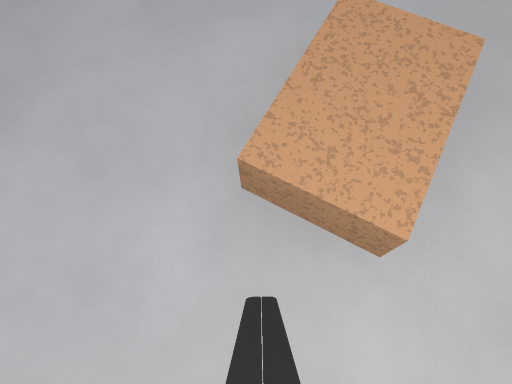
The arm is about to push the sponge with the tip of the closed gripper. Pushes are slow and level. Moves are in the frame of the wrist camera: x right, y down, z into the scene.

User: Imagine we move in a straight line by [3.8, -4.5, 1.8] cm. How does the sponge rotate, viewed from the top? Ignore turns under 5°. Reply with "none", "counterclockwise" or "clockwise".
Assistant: counterclockwise
